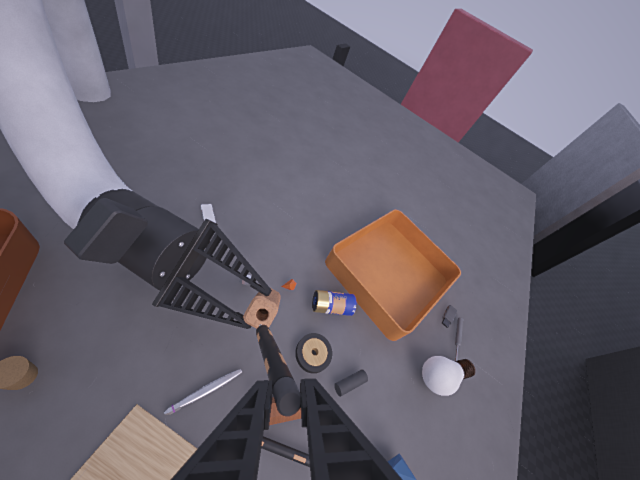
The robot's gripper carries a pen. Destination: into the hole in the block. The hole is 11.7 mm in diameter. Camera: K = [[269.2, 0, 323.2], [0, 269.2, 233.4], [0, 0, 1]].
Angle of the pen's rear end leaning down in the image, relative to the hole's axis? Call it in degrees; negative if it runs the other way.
-1
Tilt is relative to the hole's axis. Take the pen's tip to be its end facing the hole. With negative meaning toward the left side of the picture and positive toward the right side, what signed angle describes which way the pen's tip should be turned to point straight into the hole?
+11°
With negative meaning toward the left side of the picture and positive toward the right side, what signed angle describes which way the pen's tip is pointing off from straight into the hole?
-11°
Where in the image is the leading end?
(260, 324)
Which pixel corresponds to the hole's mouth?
(262, 314)
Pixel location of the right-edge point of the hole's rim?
(268, 314)
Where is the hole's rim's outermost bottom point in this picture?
(262, 321)
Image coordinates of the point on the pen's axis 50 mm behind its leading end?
(267, 342)
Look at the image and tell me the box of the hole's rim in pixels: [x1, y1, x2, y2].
[255, 308, 268, 321]
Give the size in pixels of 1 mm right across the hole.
1.1
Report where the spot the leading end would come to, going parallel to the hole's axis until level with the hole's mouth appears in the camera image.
(263, 316)
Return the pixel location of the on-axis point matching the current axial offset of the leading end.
(258, 322)
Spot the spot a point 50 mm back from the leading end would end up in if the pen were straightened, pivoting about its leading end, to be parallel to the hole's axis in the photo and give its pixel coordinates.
(251, 345)
